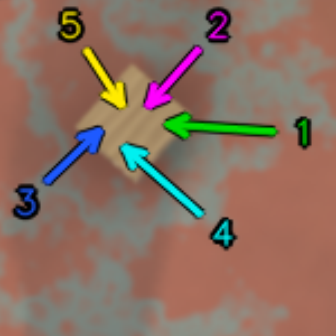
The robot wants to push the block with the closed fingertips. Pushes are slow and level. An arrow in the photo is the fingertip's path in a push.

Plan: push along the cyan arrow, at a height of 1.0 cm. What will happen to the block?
It slides, and turns clockwise by about 35° (seen from above).
